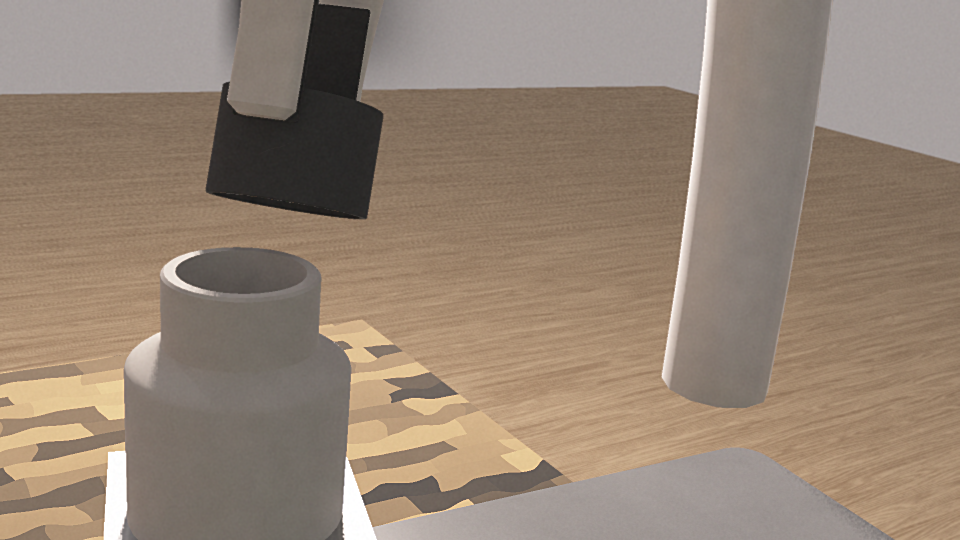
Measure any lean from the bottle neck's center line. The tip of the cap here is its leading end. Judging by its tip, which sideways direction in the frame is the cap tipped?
Left

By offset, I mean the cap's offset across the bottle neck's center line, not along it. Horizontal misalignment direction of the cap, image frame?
right

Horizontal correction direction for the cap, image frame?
left

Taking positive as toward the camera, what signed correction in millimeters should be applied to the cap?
+27.3 mm

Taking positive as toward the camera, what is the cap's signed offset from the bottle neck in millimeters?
-27.3 mm

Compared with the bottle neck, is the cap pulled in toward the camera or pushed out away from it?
Pushed out

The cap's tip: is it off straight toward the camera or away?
Toward, by 19°.

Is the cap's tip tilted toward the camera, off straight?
Yes.

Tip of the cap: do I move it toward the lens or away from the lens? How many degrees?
Away from the lens, 19°
